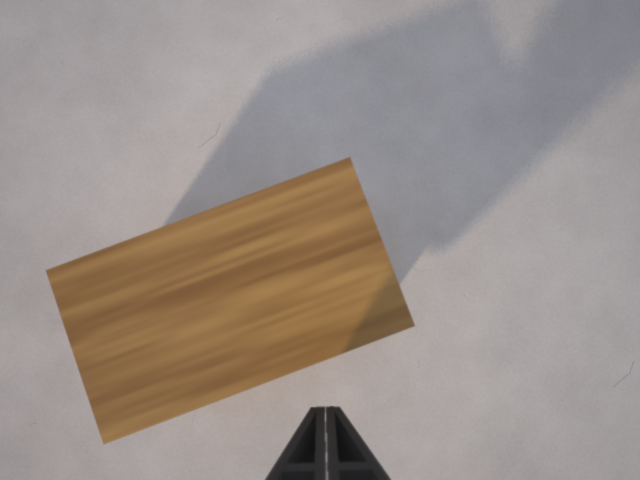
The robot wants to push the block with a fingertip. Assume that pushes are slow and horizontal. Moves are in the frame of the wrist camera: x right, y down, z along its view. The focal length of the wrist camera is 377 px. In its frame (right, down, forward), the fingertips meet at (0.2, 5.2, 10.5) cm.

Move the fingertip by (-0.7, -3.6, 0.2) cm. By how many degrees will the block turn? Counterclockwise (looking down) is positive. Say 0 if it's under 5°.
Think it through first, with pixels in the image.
The push goes from (325, 426) to (299, 296).
In the image, it goes mostly up.
The center of mass is at (247, 290). Projected to the push's height, it's at (238, 294).
The push's line passes right of the center of mass.
Pushing up, right of the center of mass, turns it counterclockwise.
Answer: 22

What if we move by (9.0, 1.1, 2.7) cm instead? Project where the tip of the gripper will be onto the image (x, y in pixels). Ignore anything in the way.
(583, 420)
